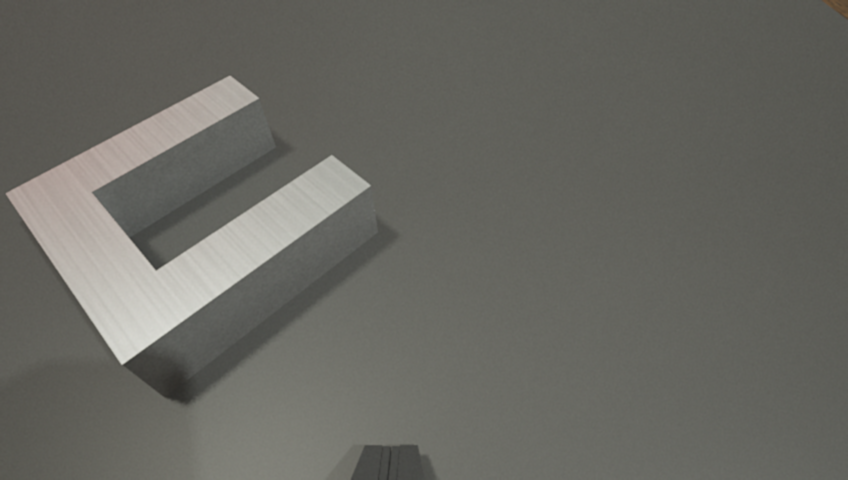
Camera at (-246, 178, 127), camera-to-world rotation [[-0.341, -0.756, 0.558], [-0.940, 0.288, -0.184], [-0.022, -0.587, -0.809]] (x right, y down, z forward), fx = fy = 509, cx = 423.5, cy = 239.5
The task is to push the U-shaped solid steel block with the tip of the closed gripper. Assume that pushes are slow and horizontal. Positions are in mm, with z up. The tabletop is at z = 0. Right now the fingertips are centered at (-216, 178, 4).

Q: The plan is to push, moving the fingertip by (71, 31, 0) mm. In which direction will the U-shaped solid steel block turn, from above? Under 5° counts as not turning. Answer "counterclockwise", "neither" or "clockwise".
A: neither
